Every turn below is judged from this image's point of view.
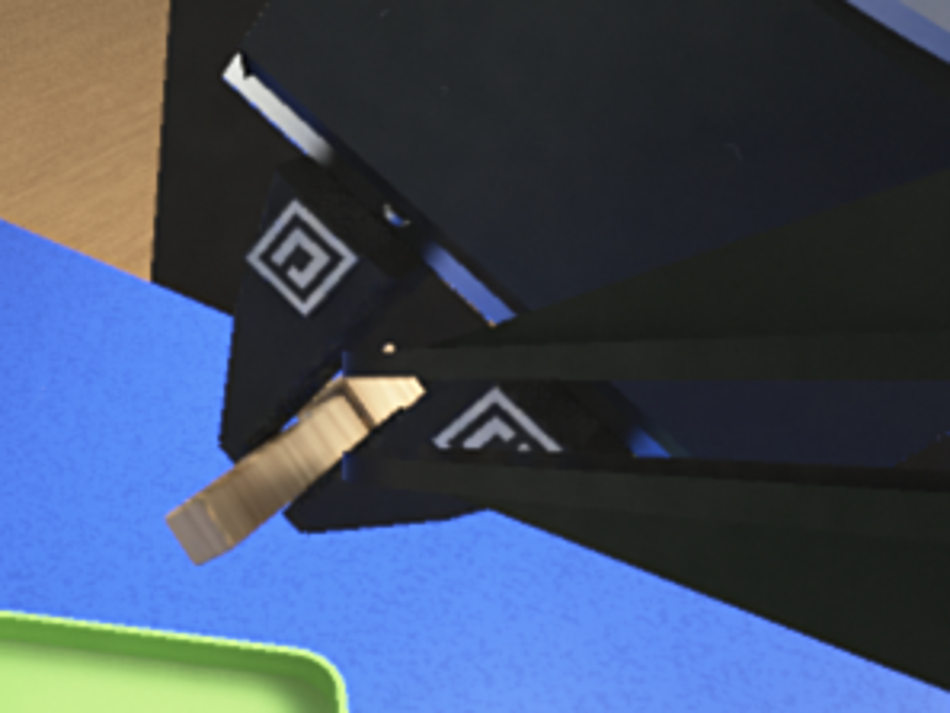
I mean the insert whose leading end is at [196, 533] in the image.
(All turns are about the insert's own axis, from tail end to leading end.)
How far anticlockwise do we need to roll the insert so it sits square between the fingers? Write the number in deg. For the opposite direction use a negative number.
12

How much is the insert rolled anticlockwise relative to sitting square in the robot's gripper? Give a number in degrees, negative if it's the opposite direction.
-12
